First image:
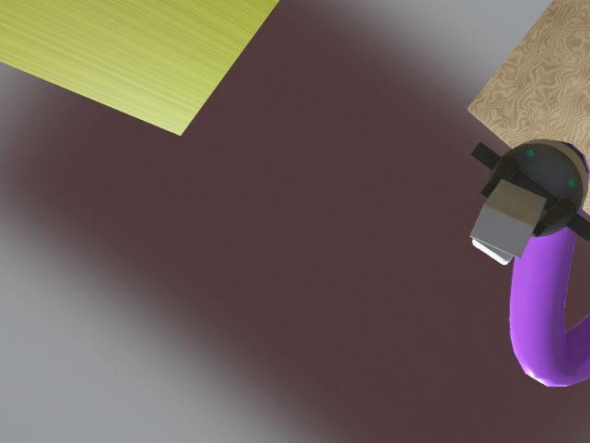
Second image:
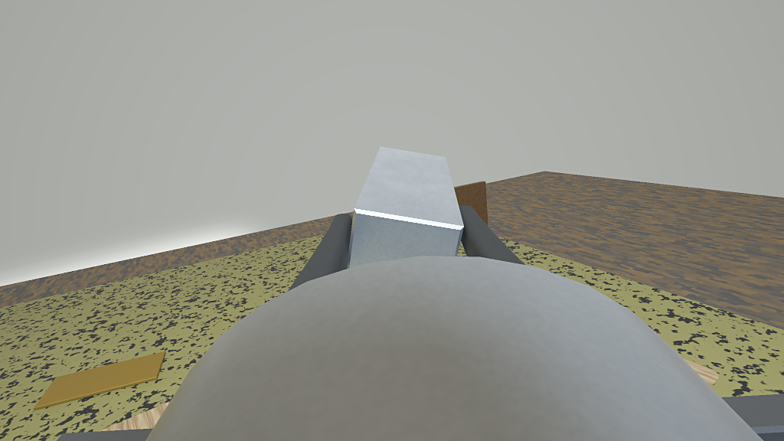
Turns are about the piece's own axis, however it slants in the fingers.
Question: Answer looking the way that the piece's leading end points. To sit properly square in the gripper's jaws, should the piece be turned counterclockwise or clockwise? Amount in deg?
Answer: 12° counterclockwise
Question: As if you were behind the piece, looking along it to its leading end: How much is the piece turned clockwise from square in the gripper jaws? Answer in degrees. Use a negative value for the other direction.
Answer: 12
